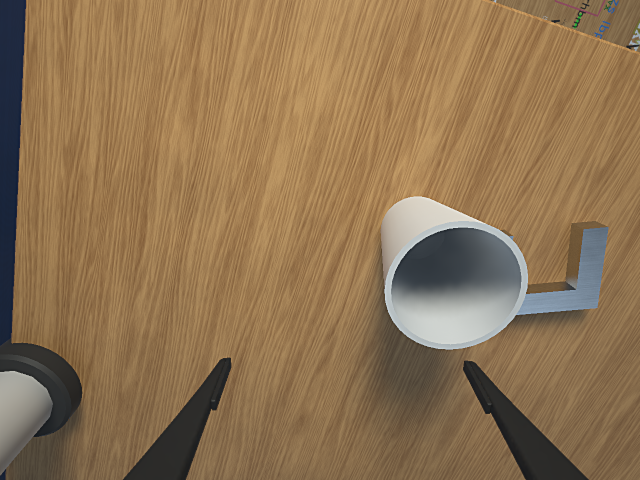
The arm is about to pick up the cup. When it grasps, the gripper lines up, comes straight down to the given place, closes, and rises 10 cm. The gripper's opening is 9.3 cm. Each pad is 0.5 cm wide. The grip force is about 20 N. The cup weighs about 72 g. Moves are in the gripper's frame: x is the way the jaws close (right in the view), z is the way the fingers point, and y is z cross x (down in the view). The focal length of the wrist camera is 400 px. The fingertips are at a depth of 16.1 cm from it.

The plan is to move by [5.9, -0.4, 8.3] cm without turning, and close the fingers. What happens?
It's held firmly, and lifts cleanly.
